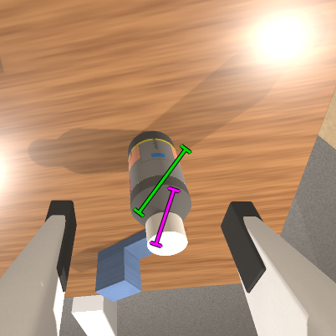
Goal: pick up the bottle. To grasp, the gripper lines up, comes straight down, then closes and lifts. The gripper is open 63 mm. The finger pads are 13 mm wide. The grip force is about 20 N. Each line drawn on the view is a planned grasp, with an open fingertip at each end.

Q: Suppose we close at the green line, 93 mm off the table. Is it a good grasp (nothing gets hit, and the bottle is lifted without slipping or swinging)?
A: No.
